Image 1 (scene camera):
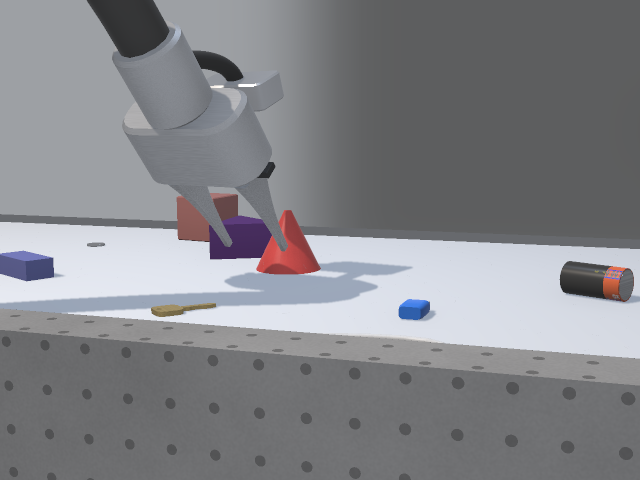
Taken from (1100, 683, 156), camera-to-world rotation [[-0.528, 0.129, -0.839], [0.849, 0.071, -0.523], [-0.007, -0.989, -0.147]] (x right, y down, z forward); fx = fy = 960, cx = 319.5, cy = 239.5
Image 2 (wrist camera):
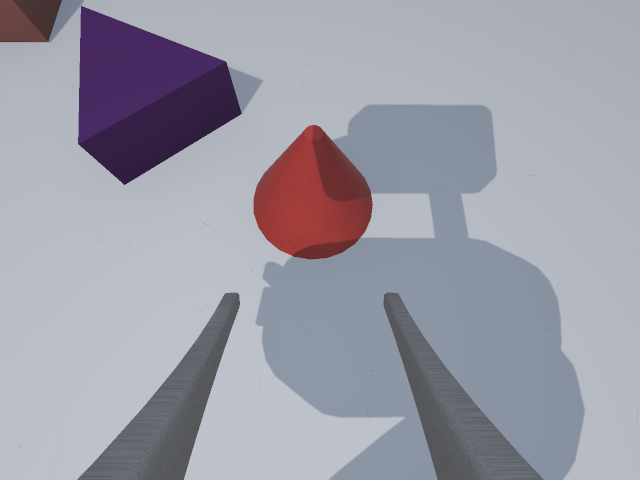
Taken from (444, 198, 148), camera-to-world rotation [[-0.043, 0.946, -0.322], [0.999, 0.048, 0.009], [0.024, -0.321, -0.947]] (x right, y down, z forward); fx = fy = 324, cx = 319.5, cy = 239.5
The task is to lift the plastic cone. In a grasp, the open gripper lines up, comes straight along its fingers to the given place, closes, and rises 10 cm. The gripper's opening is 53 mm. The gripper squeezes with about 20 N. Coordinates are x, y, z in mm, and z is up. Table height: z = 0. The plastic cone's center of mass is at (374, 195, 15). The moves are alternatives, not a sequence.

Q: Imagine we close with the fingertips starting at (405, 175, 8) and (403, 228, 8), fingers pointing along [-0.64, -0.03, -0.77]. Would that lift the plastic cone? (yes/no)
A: no

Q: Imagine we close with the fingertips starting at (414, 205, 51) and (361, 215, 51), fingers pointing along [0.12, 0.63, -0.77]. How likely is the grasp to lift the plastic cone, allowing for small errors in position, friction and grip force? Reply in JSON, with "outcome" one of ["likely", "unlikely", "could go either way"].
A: {"outcome": "unlikely"}
